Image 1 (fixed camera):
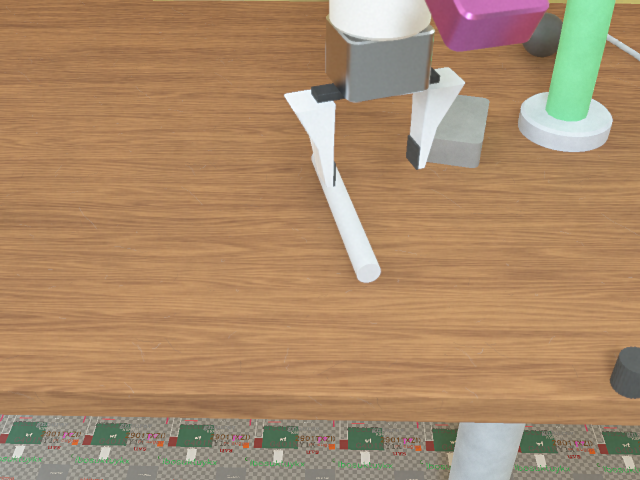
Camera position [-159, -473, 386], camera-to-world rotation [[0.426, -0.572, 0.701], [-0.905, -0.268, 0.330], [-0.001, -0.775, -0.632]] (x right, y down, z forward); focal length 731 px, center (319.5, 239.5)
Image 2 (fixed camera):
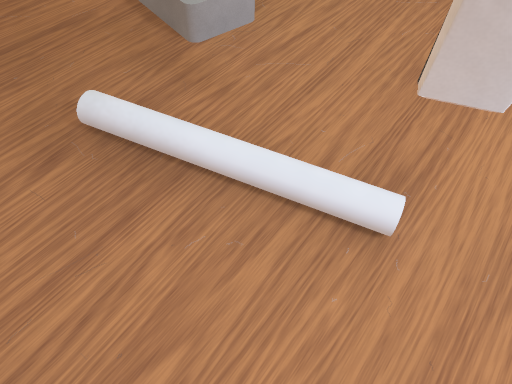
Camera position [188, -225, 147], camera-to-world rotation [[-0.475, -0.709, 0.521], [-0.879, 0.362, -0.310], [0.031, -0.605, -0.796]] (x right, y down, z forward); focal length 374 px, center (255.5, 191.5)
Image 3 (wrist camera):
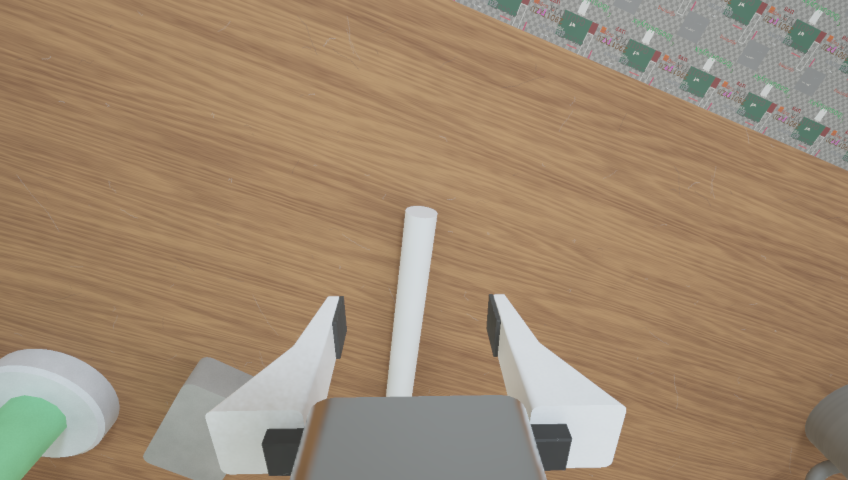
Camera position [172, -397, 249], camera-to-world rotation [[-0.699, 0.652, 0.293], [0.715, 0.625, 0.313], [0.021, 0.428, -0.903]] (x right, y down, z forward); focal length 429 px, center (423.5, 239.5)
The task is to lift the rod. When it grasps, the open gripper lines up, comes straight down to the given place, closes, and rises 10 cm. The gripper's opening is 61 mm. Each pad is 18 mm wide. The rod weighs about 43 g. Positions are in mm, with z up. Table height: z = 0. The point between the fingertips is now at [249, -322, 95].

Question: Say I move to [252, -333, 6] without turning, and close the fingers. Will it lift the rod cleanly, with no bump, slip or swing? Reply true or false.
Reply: true

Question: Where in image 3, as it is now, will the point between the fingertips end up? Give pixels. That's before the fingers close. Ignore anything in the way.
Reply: [398, 220]

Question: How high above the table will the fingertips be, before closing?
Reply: 6 mm

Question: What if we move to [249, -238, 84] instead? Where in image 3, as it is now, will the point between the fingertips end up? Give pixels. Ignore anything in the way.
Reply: [533, 391]

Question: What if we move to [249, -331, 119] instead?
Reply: [399, 335]

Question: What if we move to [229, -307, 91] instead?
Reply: [472, 298]

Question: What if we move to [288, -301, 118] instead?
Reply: [387, 427]

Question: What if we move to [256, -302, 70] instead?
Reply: [434, 314]

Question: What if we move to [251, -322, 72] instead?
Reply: [413, 286]

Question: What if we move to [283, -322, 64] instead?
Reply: [371, 316]

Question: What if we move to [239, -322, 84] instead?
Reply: [431, 284]
